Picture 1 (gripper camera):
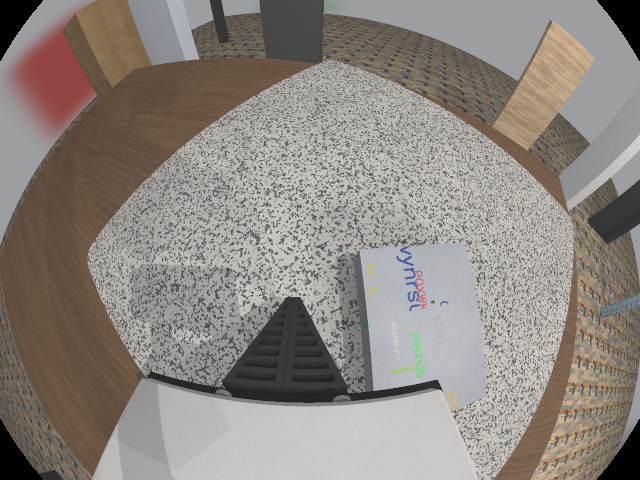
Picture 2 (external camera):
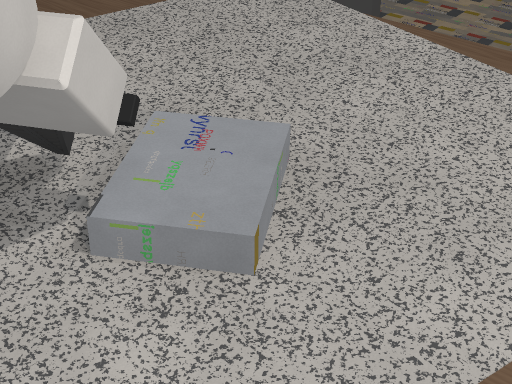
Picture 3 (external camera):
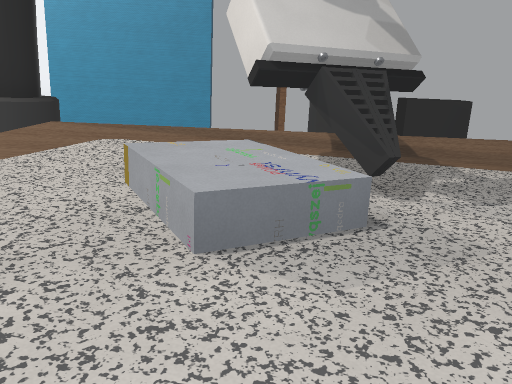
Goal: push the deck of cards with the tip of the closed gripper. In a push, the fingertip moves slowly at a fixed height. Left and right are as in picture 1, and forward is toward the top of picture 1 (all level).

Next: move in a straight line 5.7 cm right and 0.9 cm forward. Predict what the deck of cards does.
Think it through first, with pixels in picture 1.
The push goes from (294, 310) to (405, 290).
In picture 1, it goes mostly right.
The center of mass is at (424, 332).
The push's line passes above the center of mass.
Pushing right, above the center of mass, turns it clockwise.
Answer: It slides, and turns clockwise by about 15° (seen from above).

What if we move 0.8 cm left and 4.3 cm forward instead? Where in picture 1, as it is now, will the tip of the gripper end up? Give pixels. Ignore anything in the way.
(281, 231)

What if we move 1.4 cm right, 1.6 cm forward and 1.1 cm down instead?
(321, 284)

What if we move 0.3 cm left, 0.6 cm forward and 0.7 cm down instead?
(290, 300)
